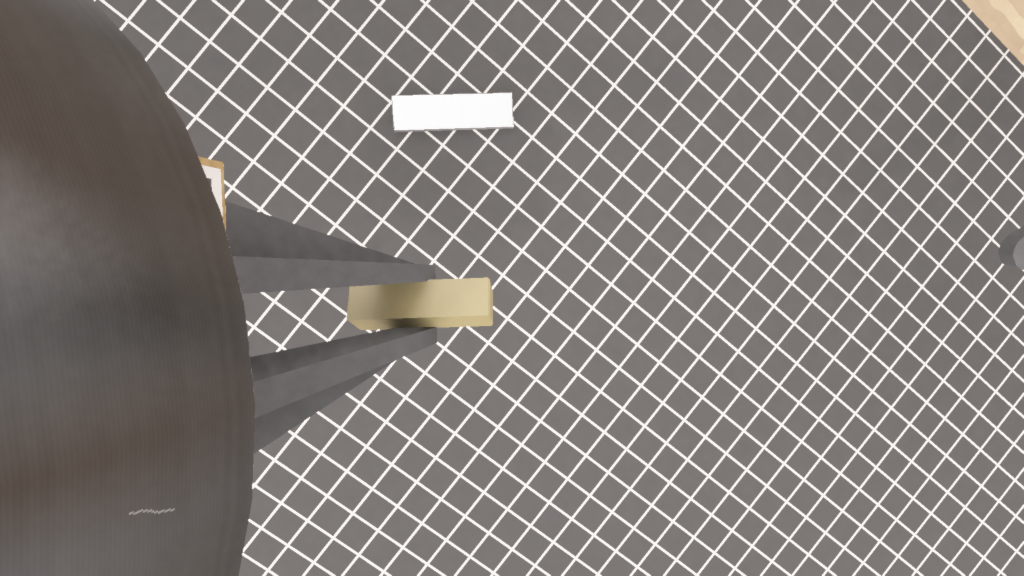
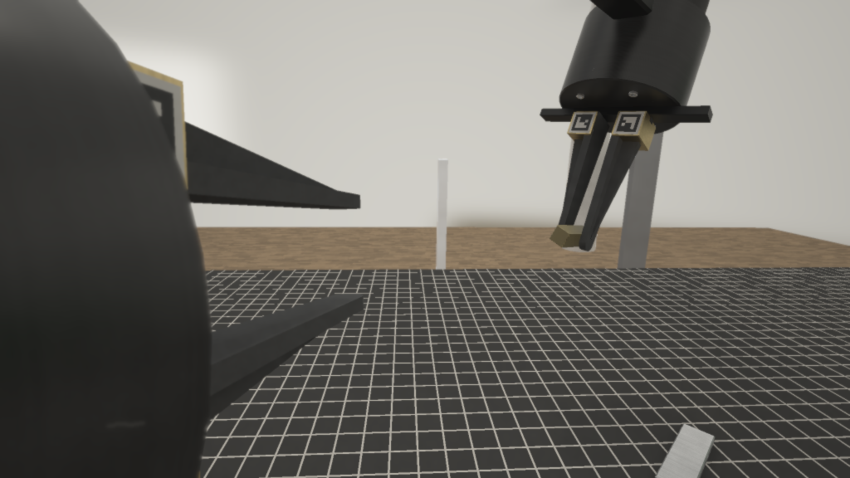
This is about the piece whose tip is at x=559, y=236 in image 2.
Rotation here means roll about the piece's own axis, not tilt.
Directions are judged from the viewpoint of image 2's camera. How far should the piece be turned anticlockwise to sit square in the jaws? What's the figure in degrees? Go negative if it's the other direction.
22
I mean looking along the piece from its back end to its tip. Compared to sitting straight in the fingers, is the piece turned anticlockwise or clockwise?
anticlockwise
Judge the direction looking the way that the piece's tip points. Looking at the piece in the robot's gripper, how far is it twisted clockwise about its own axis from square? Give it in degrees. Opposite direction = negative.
-22
